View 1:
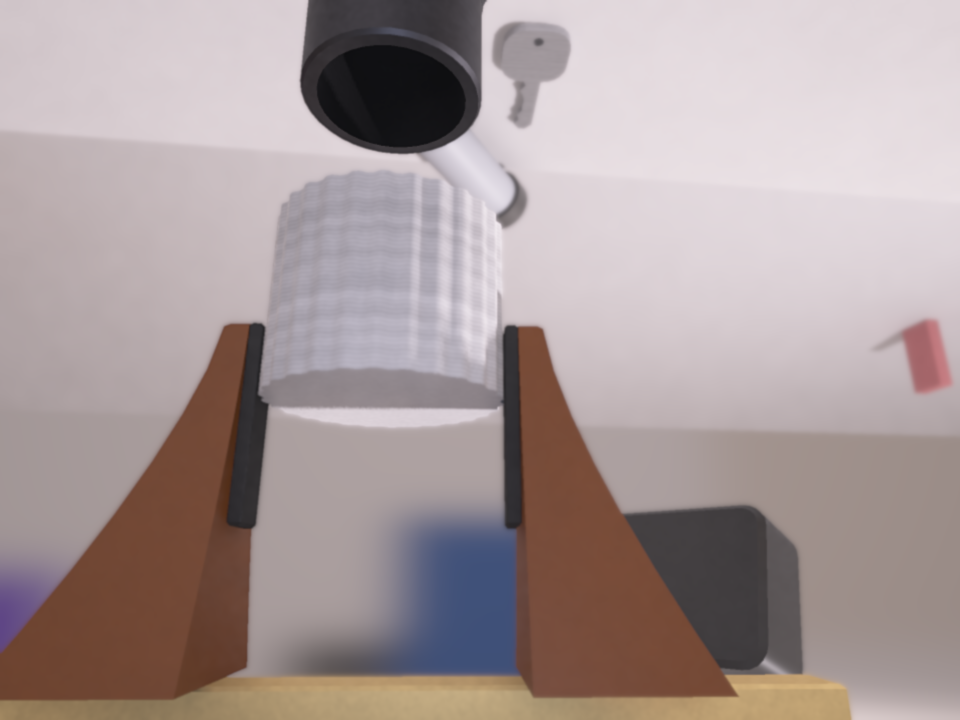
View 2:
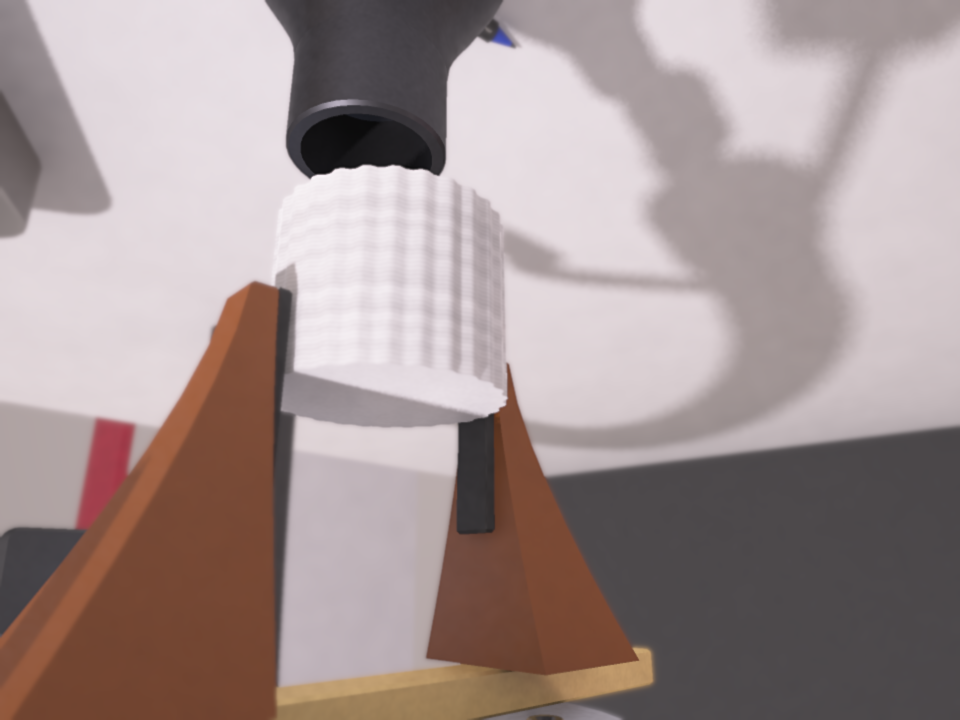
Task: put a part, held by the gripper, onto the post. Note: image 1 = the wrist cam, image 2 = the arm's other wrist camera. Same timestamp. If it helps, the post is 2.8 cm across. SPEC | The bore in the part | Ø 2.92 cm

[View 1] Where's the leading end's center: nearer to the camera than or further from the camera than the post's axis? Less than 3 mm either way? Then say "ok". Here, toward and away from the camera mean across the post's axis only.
Further
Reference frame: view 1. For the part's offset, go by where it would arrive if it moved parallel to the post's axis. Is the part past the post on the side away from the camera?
Yes
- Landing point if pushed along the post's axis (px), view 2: (397, 135)
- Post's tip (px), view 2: (367, 157)
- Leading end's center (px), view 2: (393, 232)
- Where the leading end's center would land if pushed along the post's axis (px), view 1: (396, 136)
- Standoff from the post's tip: 0.0184 m
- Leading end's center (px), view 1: (392, 234)
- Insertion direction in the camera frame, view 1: [0.00, -0.95, 0.31]
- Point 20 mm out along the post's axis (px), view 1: (386, 214)
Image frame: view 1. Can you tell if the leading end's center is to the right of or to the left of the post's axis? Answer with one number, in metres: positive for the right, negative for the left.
0.0010
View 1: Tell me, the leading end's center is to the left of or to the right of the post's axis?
Right
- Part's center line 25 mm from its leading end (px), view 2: (387, 383)
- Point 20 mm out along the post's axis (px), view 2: (361, 259)
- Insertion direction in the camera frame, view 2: [-0.01, -0.95, 0.32]
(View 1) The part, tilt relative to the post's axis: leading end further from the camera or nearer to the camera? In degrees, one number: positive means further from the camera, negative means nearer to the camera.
0
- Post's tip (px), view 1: (392, 101)
